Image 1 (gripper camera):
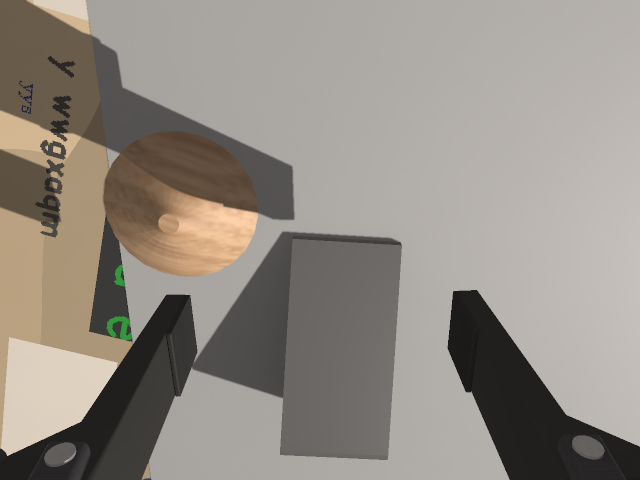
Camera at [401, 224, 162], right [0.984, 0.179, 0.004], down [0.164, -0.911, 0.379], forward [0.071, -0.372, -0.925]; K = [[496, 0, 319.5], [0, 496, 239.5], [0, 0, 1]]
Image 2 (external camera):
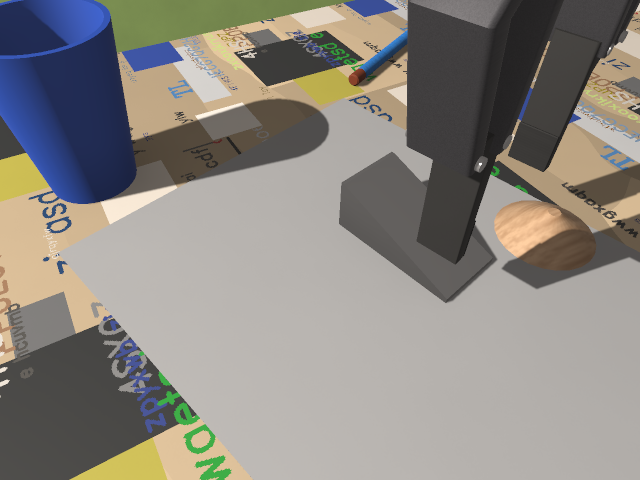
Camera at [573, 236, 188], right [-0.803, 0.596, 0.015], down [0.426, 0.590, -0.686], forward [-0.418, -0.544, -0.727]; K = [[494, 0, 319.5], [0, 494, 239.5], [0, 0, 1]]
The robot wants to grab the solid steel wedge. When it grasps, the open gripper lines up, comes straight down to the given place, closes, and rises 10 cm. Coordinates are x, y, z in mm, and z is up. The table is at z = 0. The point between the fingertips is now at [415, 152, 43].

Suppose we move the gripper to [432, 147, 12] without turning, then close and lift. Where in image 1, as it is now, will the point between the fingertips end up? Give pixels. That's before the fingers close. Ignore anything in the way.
[368, 295]

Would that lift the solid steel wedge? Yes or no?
No
